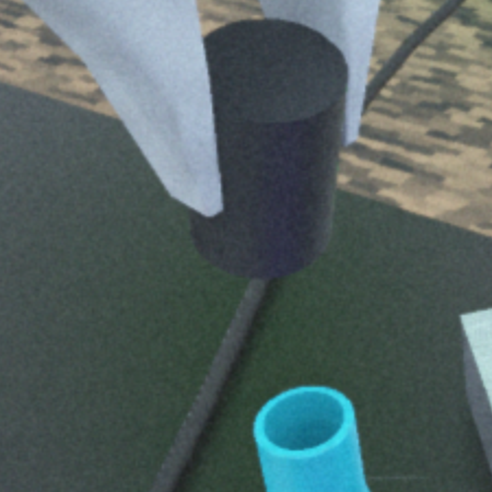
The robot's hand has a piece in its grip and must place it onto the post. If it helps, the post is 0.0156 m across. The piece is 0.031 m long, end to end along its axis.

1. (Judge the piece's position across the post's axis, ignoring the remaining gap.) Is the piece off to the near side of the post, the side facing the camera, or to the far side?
far
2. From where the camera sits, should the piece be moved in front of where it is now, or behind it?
in front
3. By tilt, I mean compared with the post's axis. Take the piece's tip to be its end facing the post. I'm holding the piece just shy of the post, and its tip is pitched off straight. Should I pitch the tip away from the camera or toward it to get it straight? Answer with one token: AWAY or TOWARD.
TOWARD
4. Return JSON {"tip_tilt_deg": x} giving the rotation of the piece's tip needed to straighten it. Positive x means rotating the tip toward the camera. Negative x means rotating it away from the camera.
{"tip_tilt_deg": 14}
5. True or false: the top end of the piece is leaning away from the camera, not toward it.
False
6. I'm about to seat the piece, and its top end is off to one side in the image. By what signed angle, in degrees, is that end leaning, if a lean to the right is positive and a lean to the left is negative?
9°
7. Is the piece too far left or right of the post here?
left
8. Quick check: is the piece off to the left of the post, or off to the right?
It's off to the left.
